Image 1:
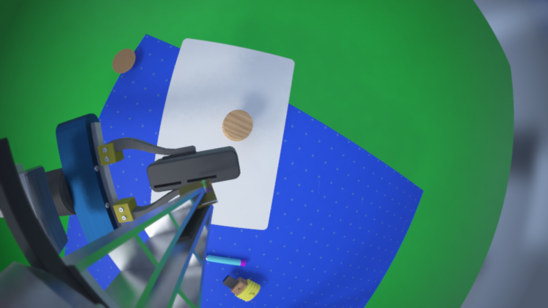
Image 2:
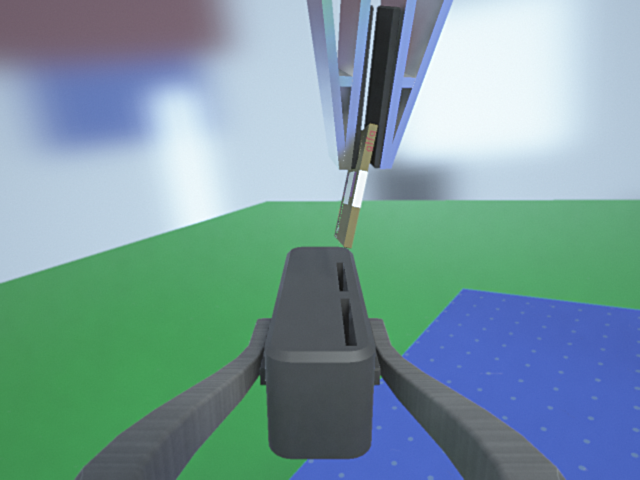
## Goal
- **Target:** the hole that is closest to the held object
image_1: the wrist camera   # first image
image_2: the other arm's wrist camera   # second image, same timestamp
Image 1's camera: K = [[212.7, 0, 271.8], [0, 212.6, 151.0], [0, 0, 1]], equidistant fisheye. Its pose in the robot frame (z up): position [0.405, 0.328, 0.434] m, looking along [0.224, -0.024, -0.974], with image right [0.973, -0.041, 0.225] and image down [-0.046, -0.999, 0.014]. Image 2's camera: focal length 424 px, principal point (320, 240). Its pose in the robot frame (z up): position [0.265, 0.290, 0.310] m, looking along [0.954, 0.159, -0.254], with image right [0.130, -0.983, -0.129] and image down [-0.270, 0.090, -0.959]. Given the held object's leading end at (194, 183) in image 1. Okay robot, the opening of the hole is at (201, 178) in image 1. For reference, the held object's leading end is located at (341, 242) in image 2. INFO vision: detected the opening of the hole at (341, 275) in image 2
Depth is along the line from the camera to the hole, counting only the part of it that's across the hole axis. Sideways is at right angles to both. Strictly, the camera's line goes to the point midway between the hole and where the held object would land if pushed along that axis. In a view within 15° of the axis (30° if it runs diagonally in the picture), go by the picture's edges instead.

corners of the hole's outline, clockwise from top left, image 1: (186, 180), (216, 174), (216, 177), (187, 182)
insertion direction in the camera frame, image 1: [-0.22, -0.15, 0.96]
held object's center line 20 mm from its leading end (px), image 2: (356, 173)
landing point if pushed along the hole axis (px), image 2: (341, 280)
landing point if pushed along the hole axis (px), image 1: (196, 179)

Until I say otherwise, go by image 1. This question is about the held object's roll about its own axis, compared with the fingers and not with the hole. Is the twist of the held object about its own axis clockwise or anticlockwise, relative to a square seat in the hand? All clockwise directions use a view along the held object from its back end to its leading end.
clockwise

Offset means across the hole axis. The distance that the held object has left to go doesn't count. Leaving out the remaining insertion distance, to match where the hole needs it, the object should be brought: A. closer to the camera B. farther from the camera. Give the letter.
A

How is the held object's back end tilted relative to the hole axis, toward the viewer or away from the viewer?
away

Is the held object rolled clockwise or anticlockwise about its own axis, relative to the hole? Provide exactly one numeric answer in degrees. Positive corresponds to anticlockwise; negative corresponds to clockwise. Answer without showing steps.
3.2

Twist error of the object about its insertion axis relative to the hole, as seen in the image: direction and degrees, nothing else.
counterclockwise 3.2°

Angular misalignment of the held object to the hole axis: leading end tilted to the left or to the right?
left

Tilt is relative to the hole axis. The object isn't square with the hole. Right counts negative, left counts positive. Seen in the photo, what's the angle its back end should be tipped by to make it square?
14.3°

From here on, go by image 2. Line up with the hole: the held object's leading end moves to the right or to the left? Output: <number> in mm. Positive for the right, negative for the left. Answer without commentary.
0.1
